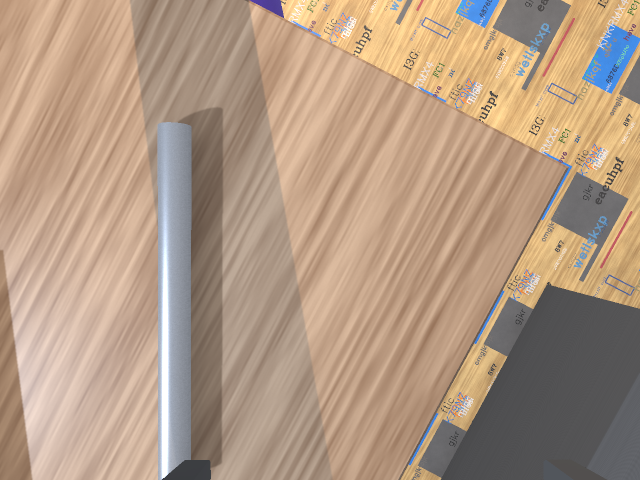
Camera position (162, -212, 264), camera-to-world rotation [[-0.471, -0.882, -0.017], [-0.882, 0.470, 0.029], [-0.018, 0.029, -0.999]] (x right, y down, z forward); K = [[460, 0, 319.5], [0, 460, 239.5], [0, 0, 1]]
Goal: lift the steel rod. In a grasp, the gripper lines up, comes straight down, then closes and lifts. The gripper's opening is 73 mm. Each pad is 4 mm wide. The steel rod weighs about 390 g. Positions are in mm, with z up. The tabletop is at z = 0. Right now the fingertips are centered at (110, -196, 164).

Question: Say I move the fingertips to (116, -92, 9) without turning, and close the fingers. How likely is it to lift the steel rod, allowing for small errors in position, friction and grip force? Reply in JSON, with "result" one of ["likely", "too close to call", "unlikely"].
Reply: {"result": "too close to call"}

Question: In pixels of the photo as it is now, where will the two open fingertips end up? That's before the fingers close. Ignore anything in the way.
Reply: (114, 399) and (243, 399)

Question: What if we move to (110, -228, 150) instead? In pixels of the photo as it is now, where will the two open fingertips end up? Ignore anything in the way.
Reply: (336, 382) and (633, 381)
